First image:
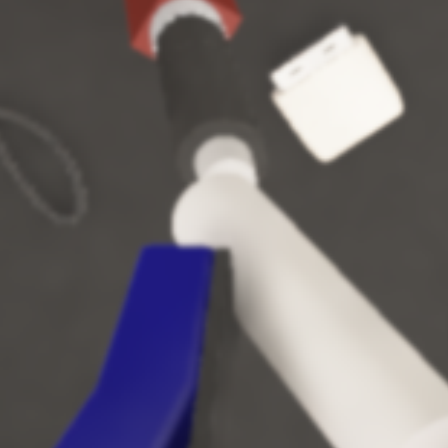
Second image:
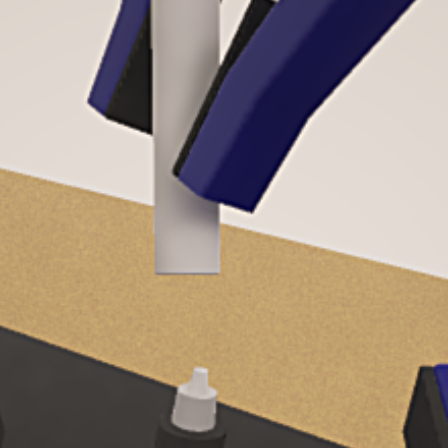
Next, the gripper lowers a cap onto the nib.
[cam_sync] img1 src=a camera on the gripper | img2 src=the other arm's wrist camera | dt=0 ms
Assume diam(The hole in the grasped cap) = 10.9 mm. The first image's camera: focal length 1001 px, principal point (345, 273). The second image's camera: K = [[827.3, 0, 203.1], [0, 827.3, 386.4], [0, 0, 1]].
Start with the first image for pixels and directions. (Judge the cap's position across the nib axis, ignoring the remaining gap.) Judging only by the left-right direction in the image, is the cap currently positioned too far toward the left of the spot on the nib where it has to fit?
Yes

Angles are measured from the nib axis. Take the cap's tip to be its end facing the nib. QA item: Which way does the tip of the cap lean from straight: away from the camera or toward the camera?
The tip leans 4° toward the camera.

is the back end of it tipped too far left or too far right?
right

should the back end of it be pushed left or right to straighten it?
left

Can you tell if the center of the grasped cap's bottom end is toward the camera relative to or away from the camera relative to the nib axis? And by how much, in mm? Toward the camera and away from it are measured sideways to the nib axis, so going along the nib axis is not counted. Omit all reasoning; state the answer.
Toward, 12 mm

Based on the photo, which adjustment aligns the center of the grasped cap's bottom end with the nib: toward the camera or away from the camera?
Away
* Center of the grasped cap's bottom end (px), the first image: (217, 215)
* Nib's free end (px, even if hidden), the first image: (233, 198)
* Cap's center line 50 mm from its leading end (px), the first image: (401, 428)
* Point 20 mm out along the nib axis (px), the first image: (250, 259)
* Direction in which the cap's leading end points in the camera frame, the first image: [-0.49, -0.50, 0.71]
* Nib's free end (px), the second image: (200, 369)
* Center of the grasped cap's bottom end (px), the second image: (187, 274)
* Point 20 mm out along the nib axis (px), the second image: (213, 287)
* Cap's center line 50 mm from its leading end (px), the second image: (185, 25)
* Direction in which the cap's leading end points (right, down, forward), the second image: [0.00, 0.99, 0.13]
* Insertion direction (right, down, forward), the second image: [-0.14, 0.92, 0.37]
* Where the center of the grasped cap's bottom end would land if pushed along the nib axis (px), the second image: (172, 382)
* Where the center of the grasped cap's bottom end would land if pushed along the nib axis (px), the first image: (199, 141)
